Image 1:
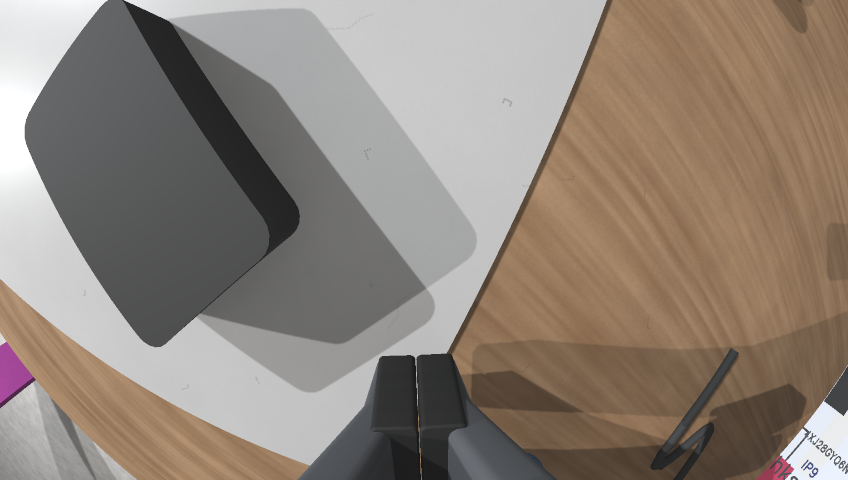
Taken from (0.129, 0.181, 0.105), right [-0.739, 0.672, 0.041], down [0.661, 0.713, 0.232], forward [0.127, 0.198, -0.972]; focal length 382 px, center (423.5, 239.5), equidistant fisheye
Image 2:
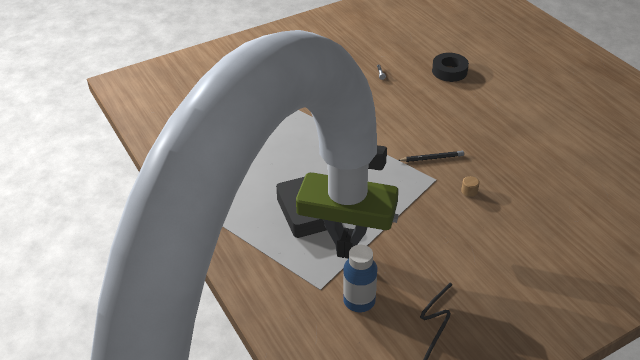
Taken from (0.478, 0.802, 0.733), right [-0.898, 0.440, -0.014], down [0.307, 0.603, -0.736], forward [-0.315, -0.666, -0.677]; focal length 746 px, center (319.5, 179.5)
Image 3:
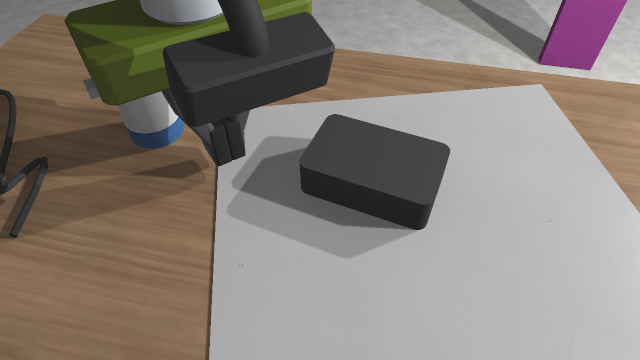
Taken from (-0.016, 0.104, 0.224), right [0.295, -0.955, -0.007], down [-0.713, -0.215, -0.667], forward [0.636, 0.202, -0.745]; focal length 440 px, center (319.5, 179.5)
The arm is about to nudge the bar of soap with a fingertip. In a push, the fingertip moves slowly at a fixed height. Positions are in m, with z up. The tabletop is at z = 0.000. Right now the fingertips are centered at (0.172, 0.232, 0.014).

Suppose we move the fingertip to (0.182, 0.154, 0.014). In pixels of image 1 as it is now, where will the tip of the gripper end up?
(194, 219)

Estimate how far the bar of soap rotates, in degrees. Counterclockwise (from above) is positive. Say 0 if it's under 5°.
0

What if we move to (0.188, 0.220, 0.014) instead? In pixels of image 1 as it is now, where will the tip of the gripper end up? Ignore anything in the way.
(349, 395)

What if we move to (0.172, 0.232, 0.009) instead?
(416, 382)

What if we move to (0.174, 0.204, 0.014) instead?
(340, 333)
